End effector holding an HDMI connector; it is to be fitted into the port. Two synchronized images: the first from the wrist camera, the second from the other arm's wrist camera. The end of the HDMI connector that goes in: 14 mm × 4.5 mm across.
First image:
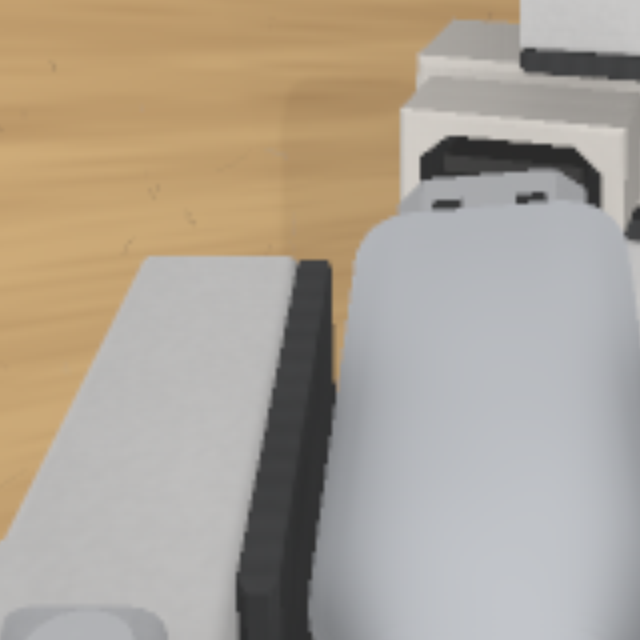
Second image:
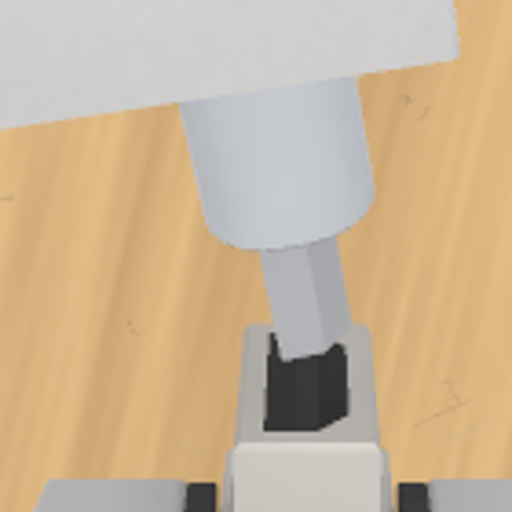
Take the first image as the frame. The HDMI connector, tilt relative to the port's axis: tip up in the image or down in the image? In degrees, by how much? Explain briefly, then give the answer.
Tip at [492, 199]
30 mm back along its center line: [492, 455]
If it were straight, that would be at [375, 373]
The difference has a component of 78.6 px down in the image
At about 16.02 px/mm, that's 78.6 / 16.02 = 4.9 mm
Its rear end leans asin(4.9 / 30) = 9° that way, so its tip points up in the image
Answer: up, 9°
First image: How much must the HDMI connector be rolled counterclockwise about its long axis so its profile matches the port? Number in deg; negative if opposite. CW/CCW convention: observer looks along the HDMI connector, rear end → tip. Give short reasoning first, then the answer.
Across its tip, its midline runs from [399, 206] to [585, 191]
Matched to the port, that would run from [399, 199] to [585, 199]
So it's rolled about 5° counterclockwise
Answer: -5
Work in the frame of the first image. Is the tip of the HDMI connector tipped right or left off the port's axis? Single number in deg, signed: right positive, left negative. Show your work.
Tip at [492, 199]
30 mm back along its center line: [492, 455]
If it were straight, that would be at [375, 373]
The difference has a component of 112.1 px right
At about 16.57 px/mm, that's 112.1 / 16.57 = 6.8 mm
Its rear end leans asin(6.8 / 30) = 13° that way, so its tip points left
Answer: -13
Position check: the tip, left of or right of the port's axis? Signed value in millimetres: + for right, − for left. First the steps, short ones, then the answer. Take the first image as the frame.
Tip at [492, 199], port at [509, 172]
Gap along the axis ≈ 6.1 mm
Pushed straight in, it lands at [509, 172]
Its miss has a component of 0.0 px left
Scale that way ≈ 12.48 px/mm
Offset = 0.0 / 12.48 = 0.0 mm
Answer: 0.0
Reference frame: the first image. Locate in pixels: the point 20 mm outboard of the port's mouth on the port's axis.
[445, 268]
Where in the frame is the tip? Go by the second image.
[306, 289]
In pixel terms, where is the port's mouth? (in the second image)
[307, 378]
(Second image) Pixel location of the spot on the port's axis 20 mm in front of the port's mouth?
[307, 72]
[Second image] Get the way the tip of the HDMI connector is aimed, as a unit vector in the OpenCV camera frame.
[0.16, 0.86, 0.48]
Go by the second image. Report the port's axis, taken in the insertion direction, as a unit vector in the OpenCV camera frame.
[0.00, 0.96, 0.27]
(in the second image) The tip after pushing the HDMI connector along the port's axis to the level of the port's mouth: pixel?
[306, 378]
